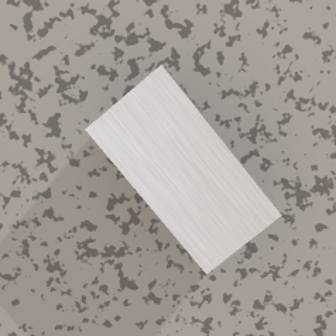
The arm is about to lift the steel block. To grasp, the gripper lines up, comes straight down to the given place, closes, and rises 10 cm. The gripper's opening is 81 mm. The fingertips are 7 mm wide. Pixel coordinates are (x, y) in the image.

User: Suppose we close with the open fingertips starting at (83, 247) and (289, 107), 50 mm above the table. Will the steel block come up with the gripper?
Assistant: No
